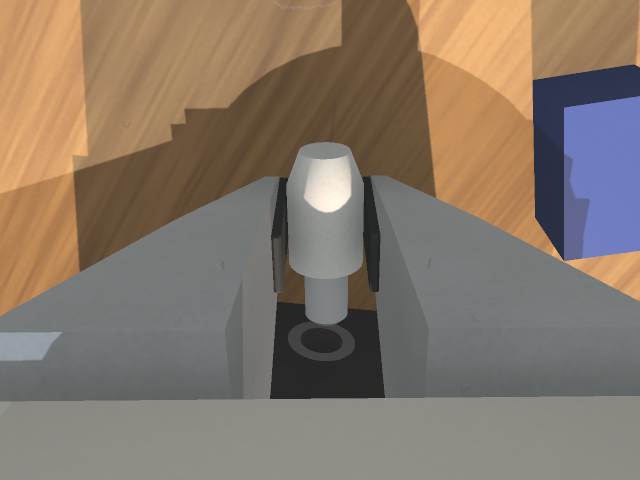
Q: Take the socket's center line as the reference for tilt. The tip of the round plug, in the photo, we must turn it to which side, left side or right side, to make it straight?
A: left
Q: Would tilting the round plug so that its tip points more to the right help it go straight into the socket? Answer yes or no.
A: no
